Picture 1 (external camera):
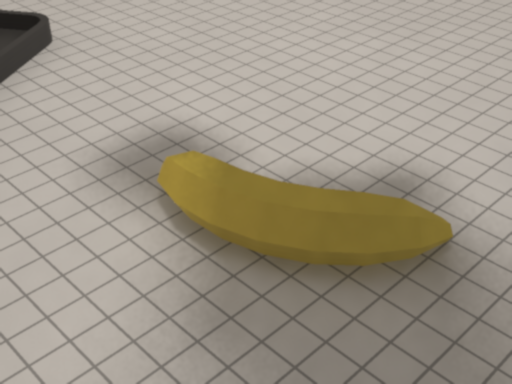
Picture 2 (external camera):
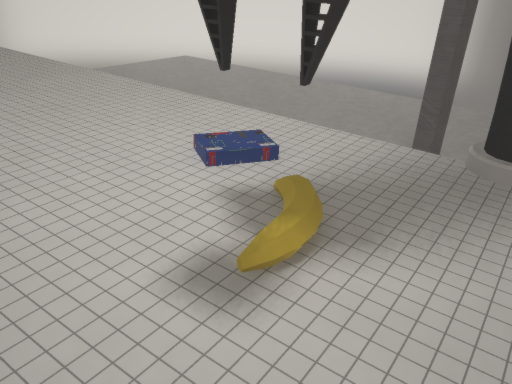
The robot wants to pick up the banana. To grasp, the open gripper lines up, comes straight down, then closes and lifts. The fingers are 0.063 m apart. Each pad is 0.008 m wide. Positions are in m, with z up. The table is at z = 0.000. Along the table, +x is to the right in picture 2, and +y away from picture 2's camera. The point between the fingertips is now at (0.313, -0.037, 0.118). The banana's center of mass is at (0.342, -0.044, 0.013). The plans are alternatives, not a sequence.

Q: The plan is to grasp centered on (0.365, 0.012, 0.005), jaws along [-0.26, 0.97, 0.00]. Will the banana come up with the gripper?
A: No.

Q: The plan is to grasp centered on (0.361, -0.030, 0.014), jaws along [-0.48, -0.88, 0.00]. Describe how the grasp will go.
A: A finger hits the banana on the way in.

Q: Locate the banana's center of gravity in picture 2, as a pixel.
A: (293, 214)
